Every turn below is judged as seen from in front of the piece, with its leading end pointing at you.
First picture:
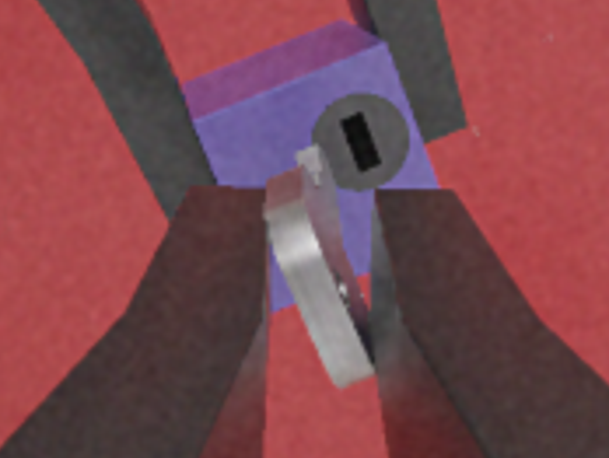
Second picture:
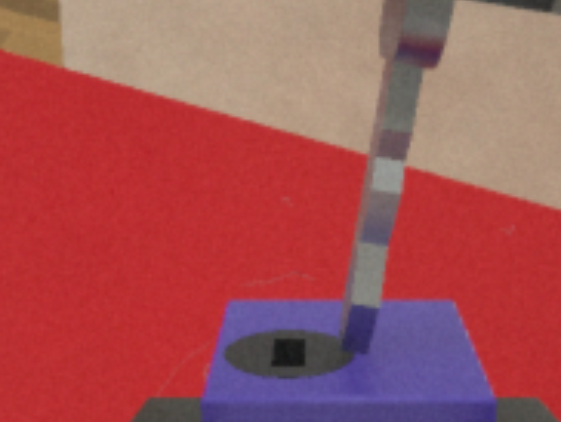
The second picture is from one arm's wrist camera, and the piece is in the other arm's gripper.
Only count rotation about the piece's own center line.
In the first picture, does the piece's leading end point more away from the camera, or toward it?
away
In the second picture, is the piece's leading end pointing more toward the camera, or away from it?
away
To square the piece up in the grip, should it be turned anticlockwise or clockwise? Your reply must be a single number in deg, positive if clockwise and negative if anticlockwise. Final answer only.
-24
